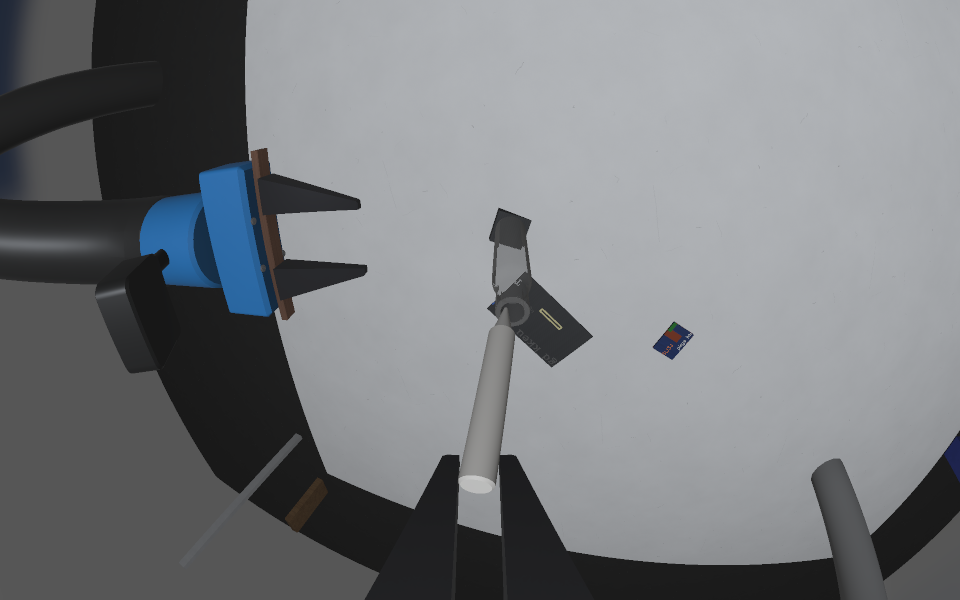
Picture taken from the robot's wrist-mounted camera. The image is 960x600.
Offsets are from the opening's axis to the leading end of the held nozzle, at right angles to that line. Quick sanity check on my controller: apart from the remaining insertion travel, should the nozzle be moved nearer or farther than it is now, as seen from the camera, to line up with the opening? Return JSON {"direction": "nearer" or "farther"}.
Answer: {"direction": "farther"}
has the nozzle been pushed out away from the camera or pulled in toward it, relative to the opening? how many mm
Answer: pulled in toward the camera, 9 mm
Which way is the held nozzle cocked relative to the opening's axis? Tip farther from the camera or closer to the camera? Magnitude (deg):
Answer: Closer, 4°
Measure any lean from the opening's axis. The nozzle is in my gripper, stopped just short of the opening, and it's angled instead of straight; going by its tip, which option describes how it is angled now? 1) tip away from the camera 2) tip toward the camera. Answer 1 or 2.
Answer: 2
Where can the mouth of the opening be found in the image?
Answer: (512, 312)
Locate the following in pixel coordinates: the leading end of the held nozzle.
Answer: (505, 308)
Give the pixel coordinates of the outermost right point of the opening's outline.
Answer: (524, 312)
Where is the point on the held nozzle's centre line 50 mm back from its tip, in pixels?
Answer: (494, 383)
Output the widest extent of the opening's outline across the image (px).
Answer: 24 px
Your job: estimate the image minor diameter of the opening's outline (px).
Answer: 20 px
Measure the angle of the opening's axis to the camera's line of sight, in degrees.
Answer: 33°
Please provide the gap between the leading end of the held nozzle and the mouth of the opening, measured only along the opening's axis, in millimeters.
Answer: 10 mm
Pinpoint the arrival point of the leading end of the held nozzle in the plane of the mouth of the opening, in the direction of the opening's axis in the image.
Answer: (506, 298)
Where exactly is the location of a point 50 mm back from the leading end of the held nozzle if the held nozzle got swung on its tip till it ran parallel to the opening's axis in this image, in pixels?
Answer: (505, 377)
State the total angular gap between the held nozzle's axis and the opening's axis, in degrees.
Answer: 7°
